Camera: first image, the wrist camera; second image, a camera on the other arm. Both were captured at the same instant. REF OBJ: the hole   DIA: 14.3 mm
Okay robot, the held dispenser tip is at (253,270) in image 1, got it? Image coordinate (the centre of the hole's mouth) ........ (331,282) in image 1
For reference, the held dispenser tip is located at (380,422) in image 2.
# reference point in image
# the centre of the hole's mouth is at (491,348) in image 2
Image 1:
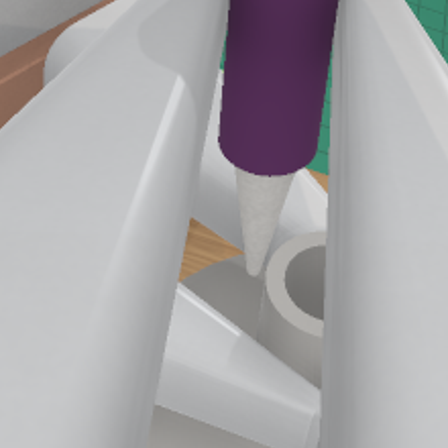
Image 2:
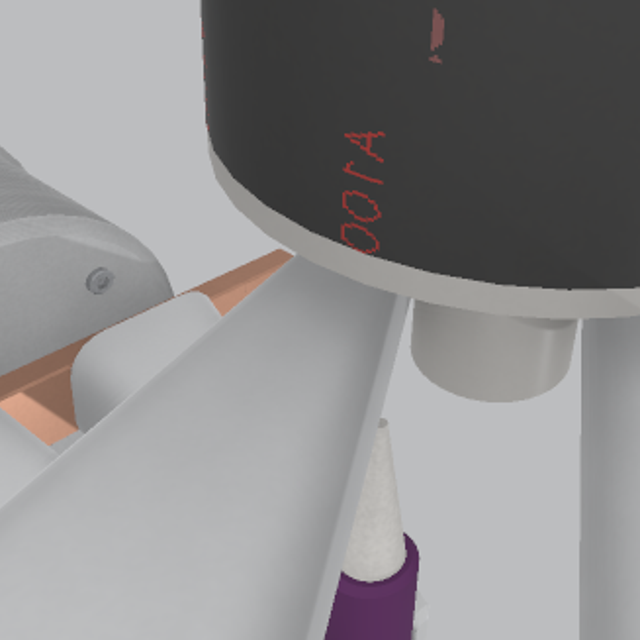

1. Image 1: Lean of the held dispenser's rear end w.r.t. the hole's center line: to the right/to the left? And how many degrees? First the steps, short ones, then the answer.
Tip at (253,270)
30 mm back along its center line: (272,101)
If it were straight, that would be at (277,104)
The difference has a component of 5.0 px to the left
At about 8.05 px/mm, that's 5.0 / 8.05 = 0.6 mm
Its rear end leans asin(0.6 / 30) = 1° that way, so its tip points to the right
Answer: 1° left

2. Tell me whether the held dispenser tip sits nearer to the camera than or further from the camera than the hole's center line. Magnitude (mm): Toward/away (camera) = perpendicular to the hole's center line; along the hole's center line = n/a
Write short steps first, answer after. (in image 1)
Image 1: tip at (253,270), hole at (331,282)
Image 2: tip at (380,422), hole at (491,348)
Let g be the gap along the axis, d the offset away from image 1's camera, and s the offset to the right in image 1
s ≈ -11.4 mm
In image 1 it looks -0.8 mm out along the axis: 0.66 g + 0.75 d + 0.04 s = -0.8
In image 2 it looks -12.2 mm across the axis (right is positive): 0.88 d + 0.47 s = -12.2
Solving: g = 8.3 mm, d = -7.8 mm
Answer: 7.8 mm nearer
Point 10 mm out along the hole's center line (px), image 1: (341,235)
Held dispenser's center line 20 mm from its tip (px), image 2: (372,540)
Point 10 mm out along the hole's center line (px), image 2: (483,409)
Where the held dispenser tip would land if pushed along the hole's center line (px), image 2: (383,369)
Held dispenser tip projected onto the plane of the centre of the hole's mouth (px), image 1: (247,310)
